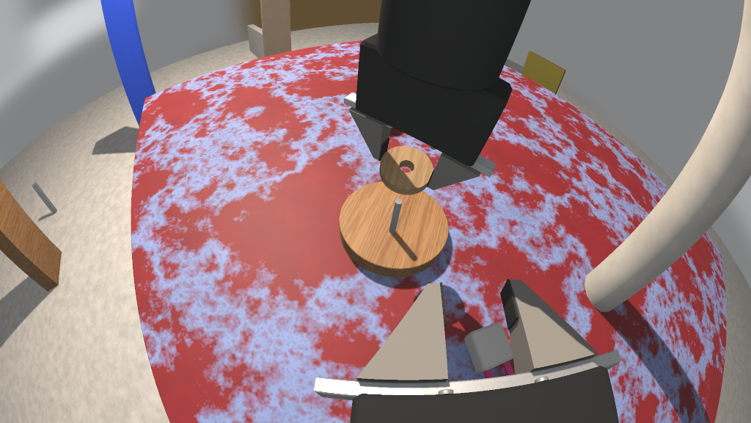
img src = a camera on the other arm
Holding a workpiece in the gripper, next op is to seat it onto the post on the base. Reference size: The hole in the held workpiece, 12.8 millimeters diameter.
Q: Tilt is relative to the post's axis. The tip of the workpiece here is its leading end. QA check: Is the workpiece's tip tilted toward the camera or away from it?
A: The tip is tilted 14° away from the camera.
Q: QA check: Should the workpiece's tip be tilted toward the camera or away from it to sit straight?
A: The tip should be tilted 14° toward the camera.
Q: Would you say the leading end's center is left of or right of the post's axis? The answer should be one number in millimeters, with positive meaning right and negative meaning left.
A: 0.0
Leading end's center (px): [405, 172]
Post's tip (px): [398, 201]
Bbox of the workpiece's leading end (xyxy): [379, 152, 430, 195]
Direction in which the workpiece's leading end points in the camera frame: [-0.05, 0.45, 0.89]
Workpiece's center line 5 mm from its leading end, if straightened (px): [406, 168]
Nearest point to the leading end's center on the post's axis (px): [405, 173]
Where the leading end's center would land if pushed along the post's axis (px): [399, 200]
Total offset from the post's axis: 1.2 mm
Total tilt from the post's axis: 14°
